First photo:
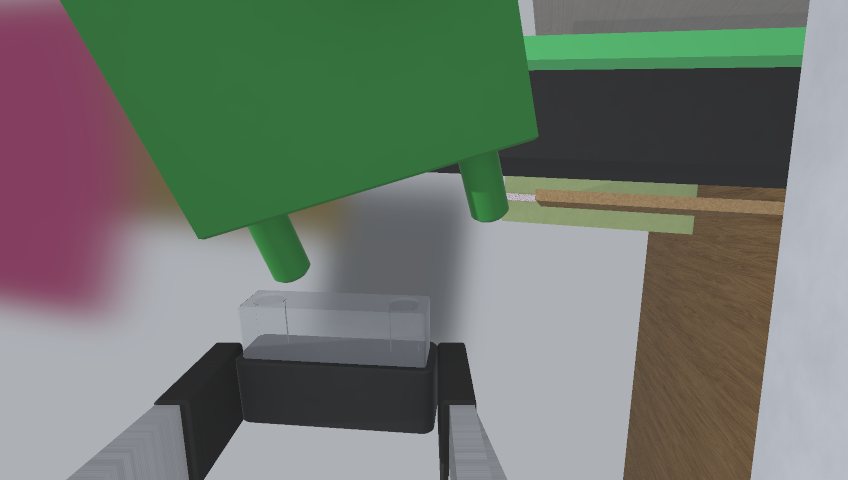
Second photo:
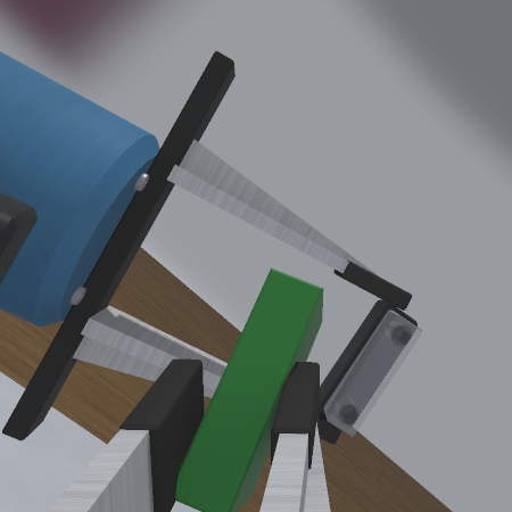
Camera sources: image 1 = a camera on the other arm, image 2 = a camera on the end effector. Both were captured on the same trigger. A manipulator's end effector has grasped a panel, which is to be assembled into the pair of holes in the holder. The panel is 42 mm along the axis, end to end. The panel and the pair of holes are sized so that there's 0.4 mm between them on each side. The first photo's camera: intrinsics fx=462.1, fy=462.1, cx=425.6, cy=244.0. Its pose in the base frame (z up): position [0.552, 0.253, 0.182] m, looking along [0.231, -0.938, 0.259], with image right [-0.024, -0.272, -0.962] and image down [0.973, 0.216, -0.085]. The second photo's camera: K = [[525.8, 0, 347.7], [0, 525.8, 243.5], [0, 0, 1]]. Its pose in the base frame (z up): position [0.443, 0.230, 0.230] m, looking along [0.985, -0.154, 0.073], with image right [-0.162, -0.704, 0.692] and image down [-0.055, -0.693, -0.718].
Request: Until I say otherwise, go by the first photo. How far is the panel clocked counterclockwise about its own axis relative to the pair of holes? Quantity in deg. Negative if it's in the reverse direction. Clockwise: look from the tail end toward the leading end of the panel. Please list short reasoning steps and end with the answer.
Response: Across its leading end, its midline runs from (276, 279) to (508, 210)
Matched to the pair of holes, that would run from (282, 266) to (513, 221)
So it's rolled about 12° counterclockwise
Final answer: 12

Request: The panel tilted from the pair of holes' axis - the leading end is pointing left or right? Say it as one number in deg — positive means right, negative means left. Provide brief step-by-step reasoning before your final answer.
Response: Leading end at (392, 245)
20 mm back along its center line: (336, 87)
If it were straight, that would be at (387, 78)
The difference has a component of 51.9 px left
At about 9.09 px/mm, that's 51.9 / 9.09 = 5.7 mm
Its tail end leans asin(5.7 / 20) = 17° that way, so its leading end points right
Final answer: 17

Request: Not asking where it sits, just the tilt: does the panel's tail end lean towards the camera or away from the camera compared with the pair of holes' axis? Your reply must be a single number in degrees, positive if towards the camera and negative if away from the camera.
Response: 11

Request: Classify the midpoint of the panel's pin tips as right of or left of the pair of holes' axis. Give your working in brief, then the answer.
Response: Leading end at (392, 245), pair of holes at (335, 301)
Gap along the axis ≈ 18.2 mm
Pushed straight in, it lands at (395, 371)
Its miss has a component of 54.9 px right
Scale that way ≈ 6.17 px/mm
Offset = 54.9 / 6.17 = 8.9 mm
Final answer: right

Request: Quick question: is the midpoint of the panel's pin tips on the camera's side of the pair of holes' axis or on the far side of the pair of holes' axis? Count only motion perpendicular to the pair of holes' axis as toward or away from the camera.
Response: camera's side

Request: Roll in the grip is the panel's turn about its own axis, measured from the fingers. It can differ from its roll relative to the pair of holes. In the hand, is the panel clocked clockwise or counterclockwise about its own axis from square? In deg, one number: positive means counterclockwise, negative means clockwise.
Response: -20
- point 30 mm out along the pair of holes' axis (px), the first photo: (325, 139)
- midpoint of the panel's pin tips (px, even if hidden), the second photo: (272, 397)
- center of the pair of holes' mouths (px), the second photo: (375, 375)
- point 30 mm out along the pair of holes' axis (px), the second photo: (401, 410)
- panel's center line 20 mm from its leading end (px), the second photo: (263, 392)
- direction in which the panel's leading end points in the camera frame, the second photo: [-0.05, 0.32, 0.95]
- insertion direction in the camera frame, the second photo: [-0.14, -0.01, 0.99]
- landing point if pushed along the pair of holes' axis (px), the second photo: (272, 377)

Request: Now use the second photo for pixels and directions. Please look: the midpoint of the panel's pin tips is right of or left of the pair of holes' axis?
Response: left
